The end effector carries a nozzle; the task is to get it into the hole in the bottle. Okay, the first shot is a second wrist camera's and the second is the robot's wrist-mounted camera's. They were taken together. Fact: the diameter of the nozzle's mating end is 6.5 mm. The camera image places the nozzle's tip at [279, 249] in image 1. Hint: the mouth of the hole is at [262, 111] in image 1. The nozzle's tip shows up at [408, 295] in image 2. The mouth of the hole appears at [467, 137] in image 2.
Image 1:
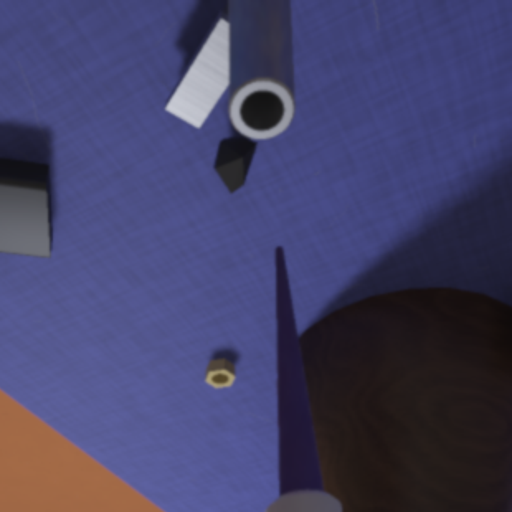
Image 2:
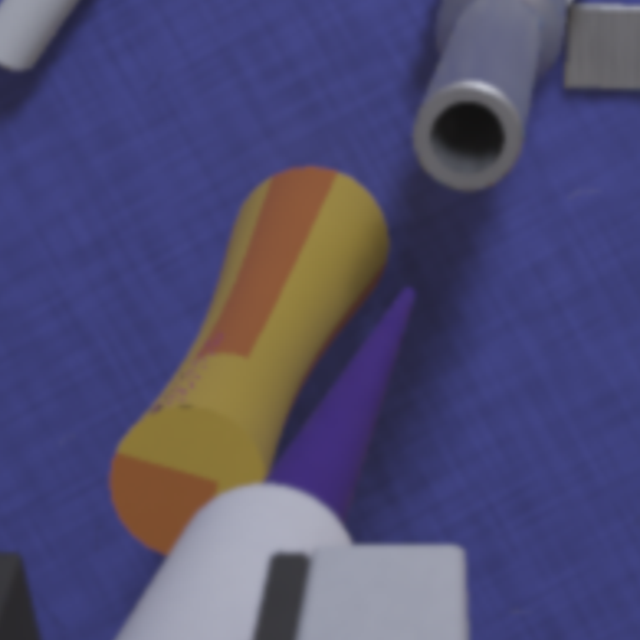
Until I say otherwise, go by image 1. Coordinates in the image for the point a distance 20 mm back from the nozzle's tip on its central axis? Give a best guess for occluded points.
[289, 357]
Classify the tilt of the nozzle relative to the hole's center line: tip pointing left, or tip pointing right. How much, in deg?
Left, 3 degrees
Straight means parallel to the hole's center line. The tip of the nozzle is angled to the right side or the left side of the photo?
It is angled to the left side.
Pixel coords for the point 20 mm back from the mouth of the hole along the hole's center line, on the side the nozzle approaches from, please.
[264, 196]
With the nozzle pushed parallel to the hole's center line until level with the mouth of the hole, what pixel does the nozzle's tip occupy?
[274, 93]
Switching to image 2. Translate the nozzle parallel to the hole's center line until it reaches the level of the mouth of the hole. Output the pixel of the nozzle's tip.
[448, 167]
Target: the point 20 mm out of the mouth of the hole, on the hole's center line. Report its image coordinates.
[448, 200]
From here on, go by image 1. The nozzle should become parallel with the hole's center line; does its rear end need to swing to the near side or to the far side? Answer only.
Near side
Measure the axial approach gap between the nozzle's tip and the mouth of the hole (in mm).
34.4 mm
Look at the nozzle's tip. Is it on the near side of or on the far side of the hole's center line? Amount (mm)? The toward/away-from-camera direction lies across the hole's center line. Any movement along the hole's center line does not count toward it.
Near side, 3.0 mm
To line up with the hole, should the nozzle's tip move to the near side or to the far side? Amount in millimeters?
Far side, 3.0 mm
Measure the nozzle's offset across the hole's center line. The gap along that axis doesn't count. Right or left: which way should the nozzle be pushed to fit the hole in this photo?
It should be pushed to the left.
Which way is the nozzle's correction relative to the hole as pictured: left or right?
Left
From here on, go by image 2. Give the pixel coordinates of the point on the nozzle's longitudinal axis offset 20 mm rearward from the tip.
[358, 394]
